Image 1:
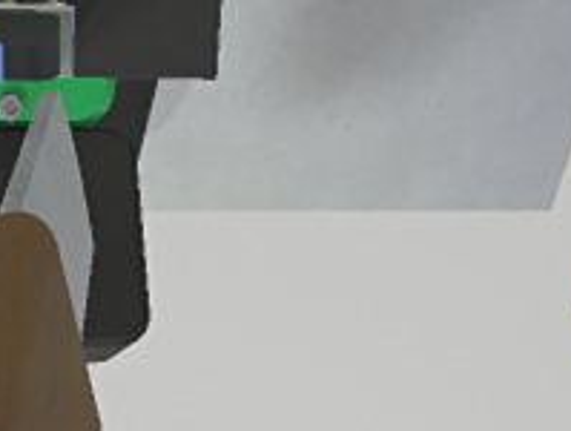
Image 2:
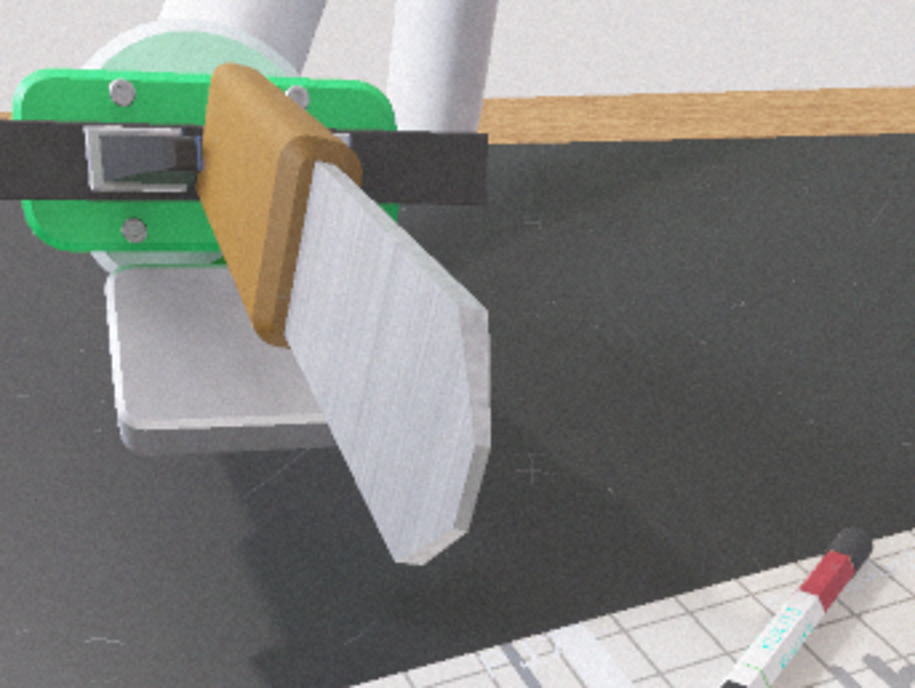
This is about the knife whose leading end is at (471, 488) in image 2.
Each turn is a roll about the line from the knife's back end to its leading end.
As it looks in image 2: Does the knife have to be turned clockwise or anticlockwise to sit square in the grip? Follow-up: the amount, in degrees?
12° anticlockwise
